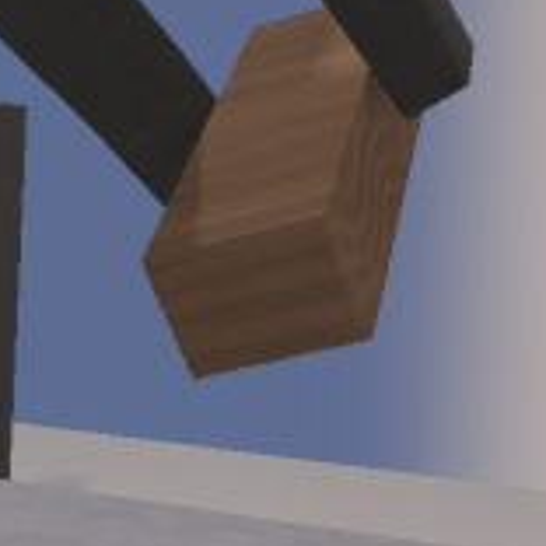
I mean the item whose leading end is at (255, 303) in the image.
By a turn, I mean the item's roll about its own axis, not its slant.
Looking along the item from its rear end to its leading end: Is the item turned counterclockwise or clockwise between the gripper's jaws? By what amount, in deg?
15° counterclockwise
